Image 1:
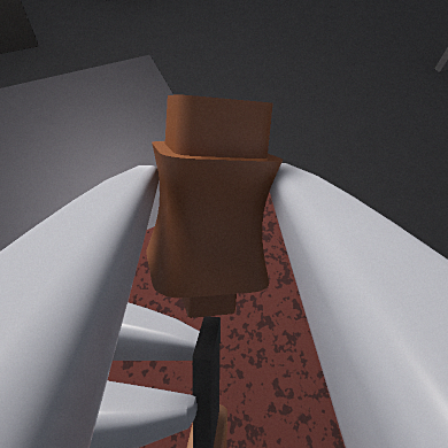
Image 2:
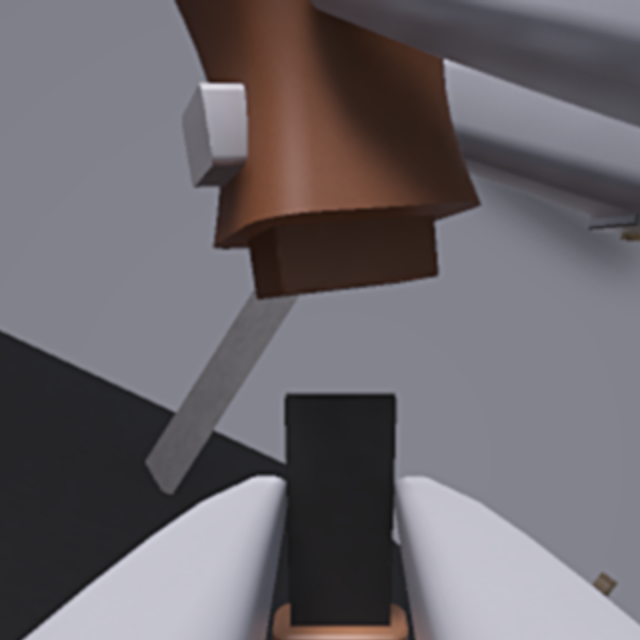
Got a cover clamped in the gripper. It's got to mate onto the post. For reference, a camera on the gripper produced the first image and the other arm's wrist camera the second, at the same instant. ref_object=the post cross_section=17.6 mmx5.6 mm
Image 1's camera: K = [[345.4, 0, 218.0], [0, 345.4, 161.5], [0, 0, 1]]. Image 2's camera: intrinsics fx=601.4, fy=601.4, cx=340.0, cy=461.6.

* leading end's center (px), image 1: (201, 291)
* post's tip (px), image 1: (207, 336)
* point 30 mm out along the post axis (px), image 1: (207, 248)
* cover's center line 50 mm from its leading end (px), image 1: (215, 120)
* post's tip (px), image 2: (340, 396)
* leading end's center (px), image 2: (347, 288)
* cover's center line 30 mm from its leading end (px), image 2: (320, 61)
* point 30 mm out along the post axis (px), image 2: (340, 191)
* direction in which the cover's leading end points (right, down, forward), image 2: [0.12, 0.96, 0.25]
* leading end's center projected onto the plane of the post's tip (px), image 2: (346, 398)
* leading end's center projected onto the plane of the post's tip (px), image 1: (201, 337)
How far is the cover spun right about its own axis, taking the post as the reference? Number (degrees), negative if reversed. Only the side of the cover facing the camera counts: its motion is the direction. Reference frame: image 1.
24.7
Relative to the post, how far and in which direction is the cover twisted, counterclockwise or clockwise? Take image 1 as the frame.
It's twisted 24.7° counterclockwise.
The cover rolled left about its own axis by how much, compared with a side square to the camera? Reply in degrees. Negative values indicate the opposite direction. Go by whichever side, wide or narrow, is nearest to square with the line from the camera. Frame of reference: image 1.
-15.7
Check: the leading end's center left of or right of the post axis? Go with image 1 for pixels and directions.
left
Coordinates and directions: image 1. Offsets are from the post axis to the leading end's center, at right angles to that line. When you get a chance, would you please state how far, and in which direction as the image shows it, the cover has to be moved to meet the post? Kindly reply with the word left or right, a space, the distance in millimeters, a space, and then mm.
right 1.8 mm
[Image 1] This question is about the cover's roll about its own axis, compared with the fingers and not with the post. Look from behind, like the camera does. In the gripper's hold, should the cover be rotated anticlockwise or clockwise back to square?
It should be rotated clockwise by 14.8 degrees.
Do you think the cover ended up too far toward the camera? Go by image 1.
Yes
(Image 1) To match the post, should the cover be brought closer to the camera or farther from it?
Farther
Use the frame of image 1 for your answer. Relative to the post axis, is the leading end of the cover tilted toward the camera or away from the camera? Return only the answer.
toward
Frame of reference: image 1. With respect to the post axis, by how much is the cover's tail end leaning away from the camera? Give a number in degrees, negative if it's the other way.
6.4
